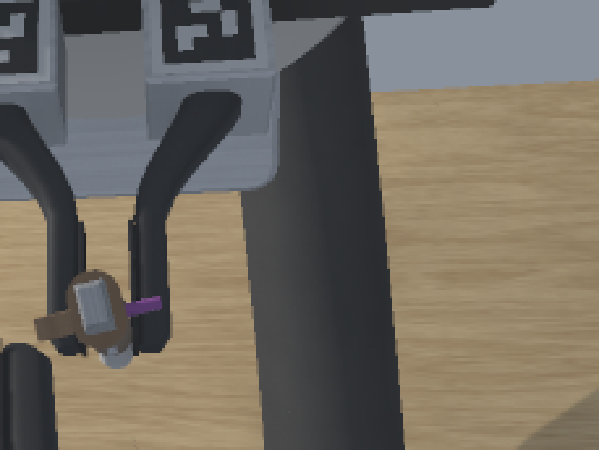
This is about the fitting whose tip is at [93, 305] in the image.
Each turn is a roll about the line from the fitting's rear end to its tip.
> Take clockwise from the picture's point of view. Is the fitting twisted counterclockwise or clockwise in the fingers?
counterclockwise
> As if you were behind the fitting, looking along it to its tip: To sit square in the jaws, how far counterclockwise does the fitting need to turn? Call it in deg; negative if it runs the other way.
11
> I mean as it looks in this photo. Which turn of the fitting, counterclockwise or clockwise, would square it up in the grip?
clockwise
